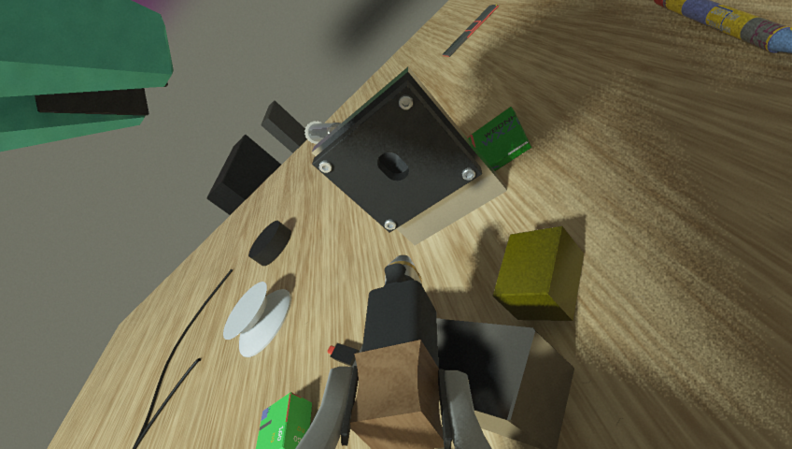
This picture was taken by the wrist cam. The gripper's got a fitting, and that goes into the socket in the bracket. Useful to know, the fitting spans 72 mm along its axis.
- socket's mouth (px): (393, 166)

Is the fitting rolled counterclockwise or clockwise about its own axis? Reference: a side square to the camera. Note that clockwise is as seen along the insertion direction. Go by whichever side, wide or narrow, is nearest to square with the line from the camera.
counterclockwise
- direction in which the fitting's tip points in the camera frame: [0.04, -0.64, 0.77]

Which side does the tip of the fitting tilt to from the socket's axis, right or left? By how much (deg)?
0°
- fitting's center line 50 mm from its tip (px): (400, 368)
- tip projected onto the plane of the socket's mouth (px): (406, 177)

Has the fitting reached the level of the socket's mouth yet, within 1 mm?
no
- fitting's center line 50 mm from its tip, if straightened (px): (401, 369)

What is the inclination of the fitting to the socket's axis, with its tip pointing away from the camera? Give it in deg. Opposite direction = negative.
1
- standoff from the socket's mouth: 66 mm
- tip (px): (404, 263)

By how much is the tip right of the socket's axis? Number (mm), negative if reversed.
8

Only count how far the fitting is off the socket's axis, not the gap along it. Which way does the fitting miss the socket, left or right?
right

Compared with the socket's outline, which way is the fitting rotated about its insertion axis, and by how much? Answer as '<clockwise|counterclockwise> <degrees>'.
clockwise 18

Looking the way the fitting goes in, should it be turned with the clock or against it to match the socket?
Against it

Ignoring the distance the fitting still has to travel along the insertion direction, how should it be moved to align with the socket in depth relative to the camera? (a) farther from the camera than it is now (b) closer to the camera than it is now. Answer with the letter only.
b

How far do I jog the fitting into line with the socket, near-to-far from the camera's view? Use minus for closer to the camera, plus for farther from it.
-6 mm

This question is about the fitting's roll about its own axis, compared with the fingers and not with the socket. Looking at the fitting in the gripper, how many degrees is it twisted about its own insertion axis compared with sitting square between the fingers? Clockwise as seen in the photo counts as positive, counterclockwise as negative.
-24°

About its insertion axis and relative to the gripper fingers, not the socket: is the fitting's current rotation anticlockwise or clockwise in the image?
anticlockwise
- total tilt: 1°
